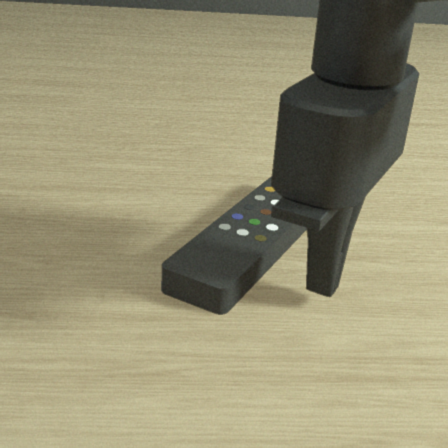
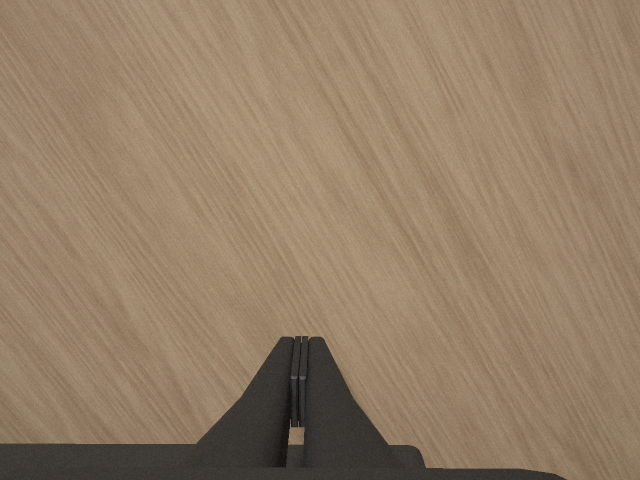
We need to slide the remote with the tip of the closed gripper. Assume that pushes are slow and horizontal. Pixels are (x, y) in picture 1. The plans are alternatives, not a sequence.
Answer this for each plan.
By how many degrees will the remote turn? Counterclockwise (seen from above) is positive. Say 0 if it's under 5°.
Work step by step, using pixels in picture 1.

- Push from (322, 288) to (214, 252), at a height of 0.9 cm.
Center of mass: (256, 231)
Looking along the push, its line passes 3.7 cm left of the center of mass.
Pushing on the left turns it clockwise.
Answer: -24

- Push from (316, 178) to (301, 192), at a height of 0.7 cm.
Center of mass: (256, 231)
The line of the push goes through the center of mass.
That leaves almost no lever to turn it.
Answer: 0

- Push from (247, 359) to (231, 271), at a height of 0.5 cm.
Center of mass: (256, 231)
Looking along the push, its line passes 2.0 cm left of the center of mass.
Pushing on the left turns it clockwise.
Answer: -14

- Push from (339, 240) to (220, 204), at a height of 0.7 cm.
Center of mass: (256, 231)
Looking along the push, its line passes 2.1 cm right of the center of mass.
Pushing on the right turns it counterclockwise.
Answer: 43

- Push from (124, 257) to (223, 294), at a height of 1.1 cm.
Center of mass: (256, 231)
Looking along the push, its line passes 7.4 cm right of the center of mass.
Pushing on the right turns it counterclockwise.
Answer: 24

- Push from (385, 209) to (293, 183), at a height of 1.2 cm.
Center of mass: (256, 231)
Looking along the push, its line passes 7.2 cm right of the center of mass.
Pushing on the right turns it counterclockwise.
Answer: 19
